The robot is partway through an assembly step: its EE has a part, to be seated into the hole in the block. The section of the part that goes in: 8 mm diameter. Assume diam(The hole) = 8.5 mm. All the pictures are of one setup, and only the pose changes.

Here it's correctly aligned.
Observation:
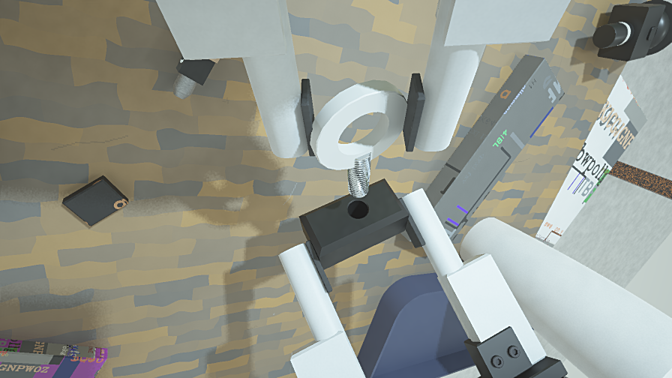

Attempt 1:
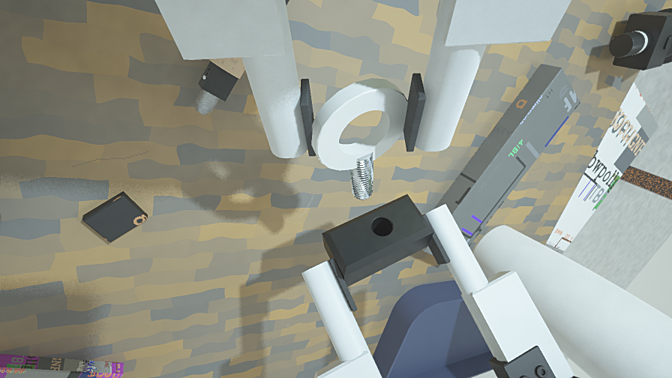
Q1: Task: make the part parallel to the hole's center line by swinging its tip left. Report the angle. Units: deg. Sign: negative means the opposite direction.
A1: 2

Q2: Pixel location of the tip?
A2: (362, 191)

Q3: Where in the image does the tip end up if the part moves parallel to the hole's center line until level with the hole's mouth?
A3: (361, 213)

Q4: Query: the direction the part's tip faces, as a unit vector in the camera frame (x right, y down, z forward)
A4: [0.07, 0.55, 0.83]

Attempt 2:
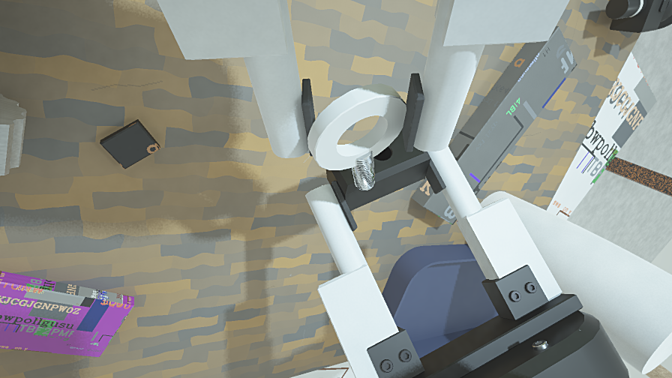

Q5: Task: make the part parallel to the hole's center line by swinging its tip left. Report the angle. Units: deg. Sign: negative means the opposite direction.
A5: 4

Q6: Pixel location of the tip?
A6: (364, 181)

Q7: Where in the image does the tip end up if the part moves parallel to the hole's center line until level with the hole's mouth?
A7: (364, 194)

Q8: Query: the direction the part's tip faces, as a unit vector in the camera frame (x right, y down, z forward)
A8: [0.13, 0.42, 0.90]

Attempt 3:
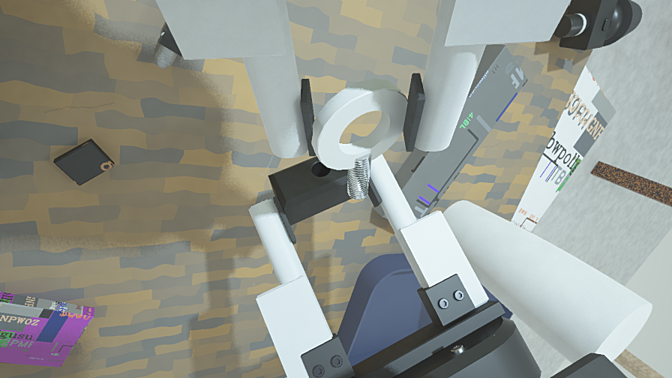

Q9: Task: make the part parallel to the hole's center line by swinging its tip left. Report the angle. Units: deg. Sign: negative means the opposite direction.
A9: -1

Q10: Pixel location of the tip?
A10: (357, 191)

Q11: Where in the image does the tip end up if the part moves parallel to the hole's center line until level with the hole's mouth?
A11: (356, 216)

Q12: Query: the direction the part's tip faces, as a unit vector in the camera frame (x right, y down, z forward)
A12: [0.02, 0.55, 0.83]

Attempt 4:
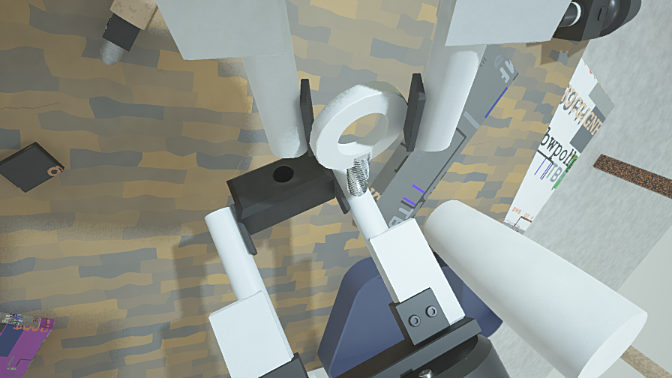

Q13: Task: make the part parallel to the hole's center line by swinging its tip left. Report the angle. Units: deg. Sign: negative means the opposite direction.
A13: 0

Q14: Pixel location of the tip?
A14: (357, 187)

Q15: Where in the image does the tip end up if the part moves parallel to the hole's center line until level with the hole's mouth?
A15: (356, 199)

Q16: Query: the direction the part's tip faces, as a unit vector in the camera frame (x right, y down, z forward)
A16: [0.03, 0.50, 0.86]

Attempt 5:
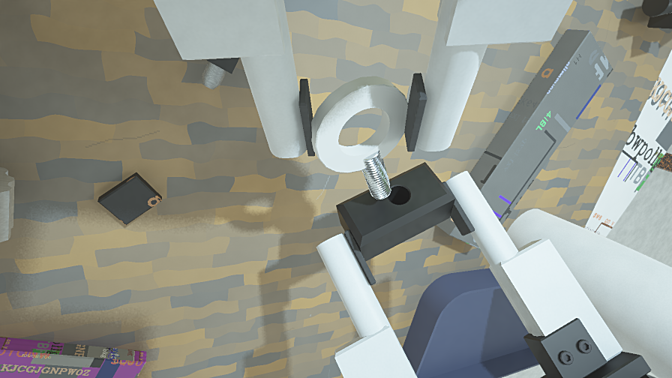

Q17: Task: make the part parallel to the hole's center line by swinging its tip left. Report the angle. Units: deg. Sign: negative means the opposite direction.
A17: 9

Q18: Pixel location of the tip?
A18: (380, 191)

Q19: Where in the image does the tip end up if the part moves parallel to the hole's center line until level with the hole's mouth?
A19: (381, 199)

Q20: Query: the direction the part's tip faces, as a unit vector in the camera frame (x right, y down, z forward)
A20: [0.27, 0.55, 0.79]

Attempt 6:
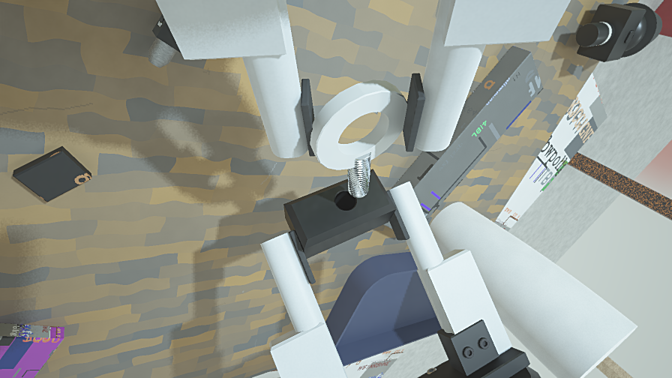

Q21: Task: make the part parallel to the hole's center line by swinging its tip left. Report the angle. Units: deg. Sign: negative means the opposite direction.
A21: 8

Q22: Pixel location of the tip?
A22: (358, 189)

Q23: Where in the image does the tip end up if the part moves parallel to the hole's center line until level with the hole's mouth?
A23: (354, 200)

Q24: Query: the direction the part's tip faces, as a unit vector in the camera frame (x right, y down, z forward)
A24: [0.04, 0.52, 0.85]

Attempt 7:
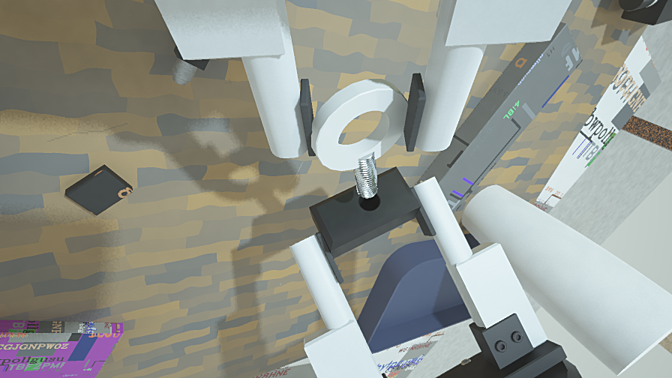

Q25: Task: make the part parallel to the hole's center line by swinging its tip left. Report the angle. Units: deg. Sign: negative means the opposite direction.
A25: 7

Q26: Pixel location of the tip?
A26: (367, 189)

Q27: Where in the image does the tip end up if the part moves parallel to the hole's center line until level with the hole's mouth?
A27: (365, 201)

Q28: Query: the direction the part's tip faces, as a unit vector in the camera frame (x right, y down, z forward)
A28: [0.13, 0.53, 0.84]
